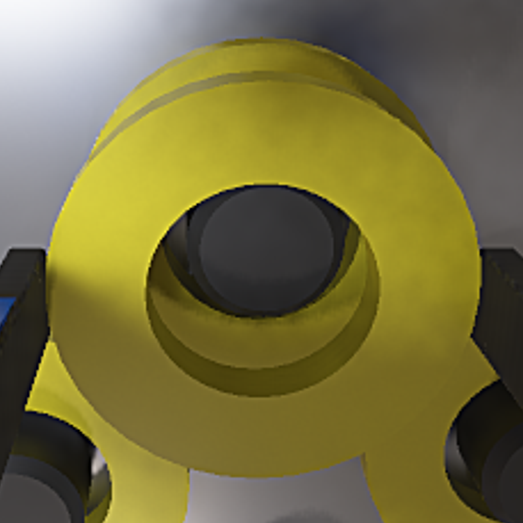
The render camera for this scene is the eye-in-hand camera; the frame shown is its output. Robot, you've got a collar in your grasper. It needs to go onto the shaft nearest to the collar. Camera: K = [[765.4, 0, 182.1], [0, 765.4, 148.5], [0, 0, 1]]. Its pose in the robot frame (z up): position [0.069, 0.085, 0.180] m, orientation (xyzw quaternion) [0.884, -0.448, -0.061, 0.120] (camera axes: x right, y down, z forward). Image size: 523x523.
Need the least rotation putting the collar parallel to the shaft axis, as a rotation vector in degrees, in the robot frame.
[0, 0, 0]

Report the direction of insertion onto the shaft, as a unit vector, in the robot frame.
[0.00, 0.00, -1.00]

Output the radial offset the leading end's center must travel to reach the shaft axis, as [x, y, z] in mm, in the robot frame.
[2.6, -0.1, 0.0]

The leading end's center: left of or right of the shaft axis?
Left

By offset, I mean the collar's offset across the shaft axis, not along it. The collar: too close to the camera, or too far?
Too far

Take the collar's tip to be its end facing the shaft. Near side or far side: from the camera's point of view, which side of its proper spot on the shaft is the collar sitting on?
Far side

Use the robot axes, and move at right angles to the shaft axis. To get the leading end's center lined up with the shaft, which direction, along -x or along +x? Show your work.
Move right ≈ 2.1 mm, along [0.77, -0.64, 0.00]
Move farther from the camera ≈ -1.6 mm, along [-0.64, -0.77, 0.00]
x: 2.1 × 0.77 + -1.6 × -0.64 = 2.6 mm
Answer: +x

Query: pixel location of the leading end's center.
(257, 271)

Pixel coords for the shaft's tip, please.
(266, 250)

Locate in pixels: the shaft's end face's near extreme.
(251, 188)

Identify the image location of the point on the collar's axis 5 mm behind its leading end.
(260, 287)

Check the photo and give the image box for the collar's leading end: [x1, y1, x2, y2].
[54, 70, 459, 445]

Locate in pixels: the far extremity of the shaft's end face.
(281, 309)

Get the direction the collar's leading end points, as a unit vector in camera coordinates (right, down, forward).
[0.00, -0.27, 0.96]

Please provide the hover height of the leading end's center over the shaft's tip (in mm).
2.9

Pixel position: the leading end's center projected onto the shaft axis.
(268, 258)

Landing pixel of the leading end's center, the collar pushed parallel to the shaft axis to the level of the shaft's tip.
(255, 263)

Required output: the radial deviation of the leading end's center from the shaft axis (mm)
2.6

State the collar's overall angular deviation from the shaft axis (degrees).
0
